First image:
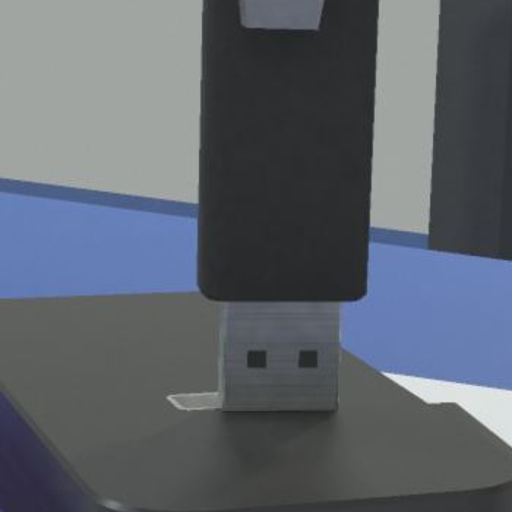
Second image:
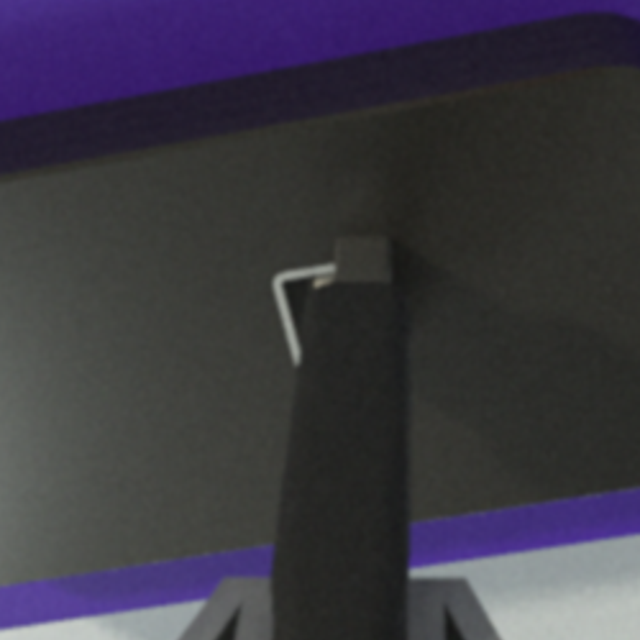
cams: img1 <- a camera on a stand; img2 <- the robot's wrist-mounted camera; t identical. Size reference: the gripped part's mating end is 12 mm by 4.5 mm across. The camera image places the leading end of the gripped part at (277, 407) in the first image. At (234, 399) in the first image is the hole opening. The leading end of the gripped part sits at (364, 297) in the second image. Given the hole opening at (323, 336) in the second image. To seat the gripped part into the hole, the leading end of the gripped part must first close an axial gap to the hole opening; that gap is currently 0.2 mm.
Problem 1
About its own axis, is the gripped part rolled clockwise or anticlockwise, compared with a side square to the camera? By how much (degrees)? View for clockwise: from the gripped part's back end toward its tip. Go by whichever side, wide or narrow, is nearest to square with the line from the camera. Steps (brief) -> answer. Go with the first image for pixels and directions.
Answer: Across its tip, its midline runs from (220, 407) to (334, 406)
Square to the camera, that would run from (219, 405) to (335, 409)
So it's rolled about 9° anticlockwise
Answer: 9° anticlockwise

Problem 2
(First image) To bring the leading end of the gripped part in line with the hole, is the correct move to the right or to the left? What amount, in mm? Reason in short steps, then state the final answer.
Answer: Tip at (277, 407), hole at (234, 399)
Gap along the axis ≈ 0.2 mm
Pushed straight in, it lands at (277, 408)
Its miss has a component of 43.0 px to the right
Scale that way ≈ 9.61 px/mm
Offset = 43.0 / 9.61 = 4.5 mm
Answer: 4.5 mm left

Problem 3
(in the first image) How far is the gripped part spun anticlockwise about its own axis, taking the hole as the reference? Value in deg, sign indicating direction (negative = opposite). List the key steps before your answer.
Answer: Across its tip, its midline runs from (220, 407) to (334, 406)
Matched to the hole, that would run from (222, 410) to (331, 403)
So it's rolled about 11° clockwise
Answer: -11

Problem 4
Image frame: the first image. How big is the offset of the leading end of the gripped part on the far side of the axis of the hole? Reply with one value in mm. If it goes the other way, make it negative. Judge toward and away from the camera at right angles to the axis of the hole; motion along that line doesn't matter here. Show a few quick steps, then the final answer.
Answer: The first image: tip at (277, 407), hole at (234, 399)
The second image: tip at (364, 297), hole at (323, 336)
Let g be the gap along the axis, d the offset away from the first image's camera, and s the offset to the right in the first image
s ≈ 4.5 mm
In the first image it looks -0.7 mm out along the axis: 0.97 g + 0.26 d = -0.7
In the second image it looks 3.2 mm across the axis (right is positive): -1.0 d + 0.01 s = 3.2
Solving: g = 0.1 mm, d = -3.2 mm
Answer: -3.2
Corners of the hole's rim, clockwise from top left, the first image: (170, 396), (283, 390), (299, 402), (184, 409)
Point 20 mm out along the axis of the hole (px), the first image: (239, 211)
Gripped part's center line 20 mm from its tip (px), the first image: (283, 216)
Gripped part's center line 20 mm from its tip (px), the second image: (356, 427)
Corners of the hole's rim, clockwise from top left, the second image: (279, 280), (335, 270), (365, 389), (312, 398)
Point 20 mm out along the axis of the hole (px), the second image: (309, 468)
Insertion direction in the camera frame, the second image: [0.00, -0.54, 0.84]
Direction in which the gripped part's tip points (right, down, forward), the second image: [0.00, -0.54, 0.84]
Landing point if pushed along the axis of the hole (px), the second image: (364, 296)
